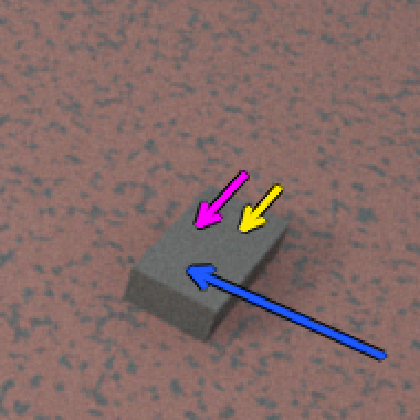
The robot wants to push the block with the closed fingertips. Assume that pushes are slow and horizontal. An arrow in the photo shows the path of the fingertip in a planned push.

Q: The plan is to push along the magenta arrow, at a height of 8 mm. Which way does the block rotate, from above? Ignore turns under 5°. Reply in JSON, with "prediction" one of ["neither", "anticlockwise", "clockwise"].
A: {"prediction": "anticlockwise"}
